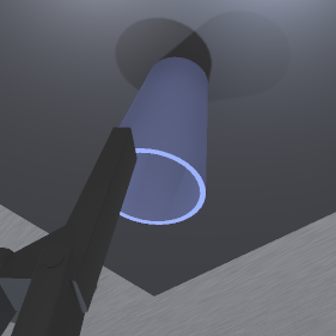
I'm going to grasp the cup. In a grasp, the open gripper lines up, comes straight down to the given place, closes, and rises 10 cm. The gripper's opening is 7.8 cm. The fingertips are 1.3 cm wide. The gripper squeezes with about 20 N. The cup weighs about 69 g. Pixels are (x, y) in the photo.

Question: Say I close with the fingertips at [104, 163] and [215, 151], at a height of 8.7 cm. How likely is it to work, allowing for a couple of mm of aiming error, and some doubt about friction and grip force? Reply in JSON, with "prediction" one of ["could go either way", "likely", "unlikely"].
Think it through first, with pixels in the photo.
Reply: Way in: clear.
The fingers overlap it by 2.8 cm from their tips.
Width at the pads: 6.8 cm
Once gripped, the pads press on it head-on.
Weight: about 69 g
Center of mass: [166, 127], 0.1 cm horizontally from the middle of where it's gripped
The pads can hold that.
Answer: {"prediction": "likely"}
